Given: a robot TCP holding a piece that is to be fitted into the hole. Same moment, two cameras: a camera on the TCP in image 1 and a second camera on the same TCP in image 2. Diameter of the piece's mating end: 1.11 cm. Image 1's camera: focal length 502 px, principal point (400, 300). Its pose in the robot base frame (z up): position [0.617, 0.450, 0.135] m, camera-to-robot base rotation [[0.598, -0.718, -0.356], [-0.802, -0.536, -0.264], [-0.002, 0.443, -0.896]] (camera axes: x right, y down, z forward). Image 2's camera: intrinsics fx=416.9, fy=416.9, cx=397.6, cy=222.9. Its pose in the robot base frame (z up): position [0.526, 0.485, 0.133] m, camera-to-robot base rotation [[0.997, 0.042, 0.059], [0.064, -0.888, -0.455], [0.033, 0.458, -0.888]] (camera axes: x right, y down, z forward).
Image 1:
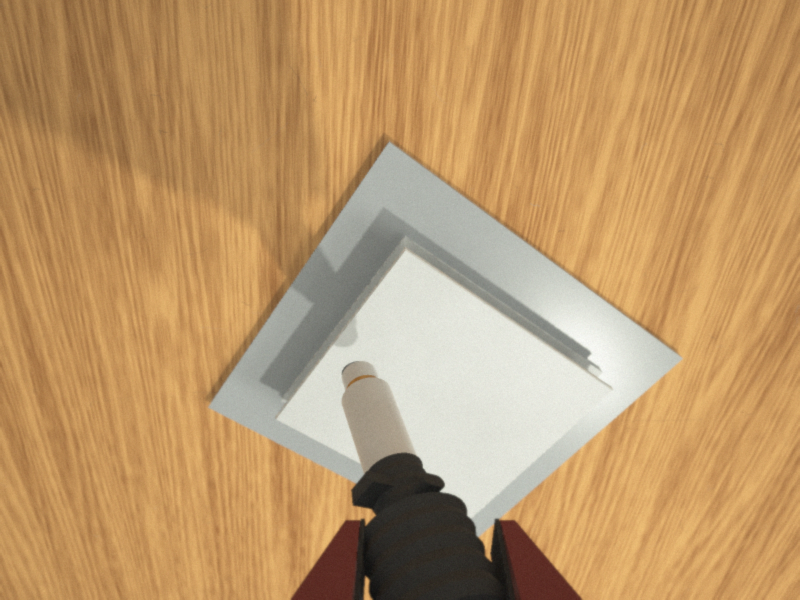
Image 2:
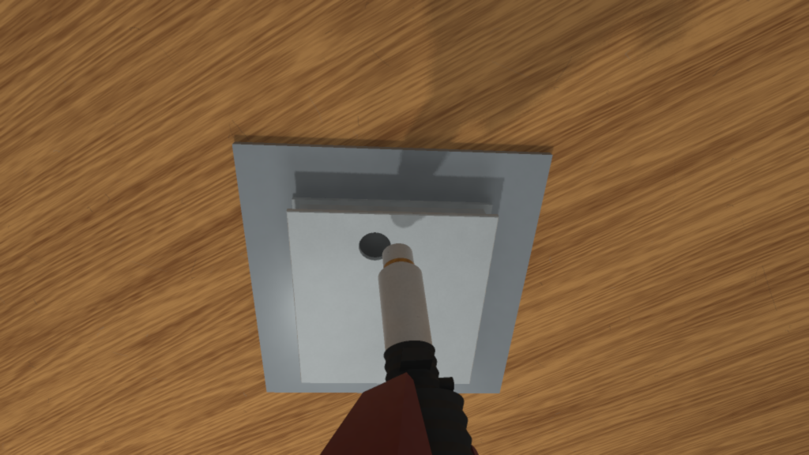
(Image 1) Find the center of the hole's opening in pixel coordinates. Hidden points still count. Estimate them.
(359, 376)
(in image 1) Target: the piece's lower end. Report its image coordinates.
(358, 374)
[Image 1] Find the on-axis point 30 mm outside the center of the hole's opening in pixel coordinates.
(351, 436)
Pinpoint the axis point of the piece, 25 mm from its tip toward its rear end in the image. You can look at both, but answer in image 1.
(379, 432)
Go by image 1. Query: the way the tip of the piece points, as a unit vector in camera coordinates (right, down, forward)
[-0.29, -0.53, 0.80]
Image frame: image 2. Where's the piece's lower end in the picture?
(397, 252)
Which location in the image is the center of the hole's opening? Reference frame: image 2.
(374, 246)
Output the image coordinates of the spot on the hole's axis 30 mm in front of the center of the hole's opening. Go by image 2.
(373, 292)
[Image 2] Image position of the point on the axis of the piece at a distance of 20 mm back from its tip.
(402, 298)
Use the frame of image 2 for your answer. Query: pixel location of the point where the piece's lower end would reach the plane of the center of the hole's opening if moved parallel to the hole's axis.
(396, 236)
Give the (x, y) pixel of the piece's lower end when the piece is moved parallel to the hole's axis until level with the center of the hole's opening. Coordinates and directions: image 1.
(361, 353)
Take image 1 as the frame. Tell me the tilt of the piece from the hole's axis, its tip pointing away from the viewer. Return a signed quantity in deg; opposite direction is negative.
-4.4
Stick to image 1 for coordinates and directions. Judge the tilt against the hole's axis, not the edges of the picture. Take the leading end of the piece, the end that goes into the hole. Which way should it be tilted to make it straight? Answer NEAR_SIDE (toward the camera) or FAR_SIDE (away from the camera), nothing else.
FAR_SIDE
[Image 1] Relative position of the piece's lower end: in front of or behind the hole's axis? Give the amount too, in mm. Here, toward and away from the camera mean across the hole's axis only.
in front, 9.4 mm
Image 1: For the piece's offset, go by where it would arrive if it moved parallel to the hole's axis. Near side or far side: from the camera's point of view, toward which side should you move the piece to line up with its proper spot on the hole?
Far side
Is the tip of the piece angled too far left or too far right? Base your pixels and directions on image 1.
Too far left
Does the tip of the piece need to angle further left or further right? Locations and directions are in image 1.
Further right
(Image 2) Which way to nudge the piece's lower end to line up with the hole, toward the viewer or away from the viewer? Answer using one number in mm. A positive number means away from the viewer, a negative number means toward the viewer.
+4.3
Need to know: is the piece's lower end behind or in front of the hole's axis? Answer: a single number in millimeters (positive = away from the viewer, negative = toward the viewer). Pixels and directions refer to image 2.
-4.3
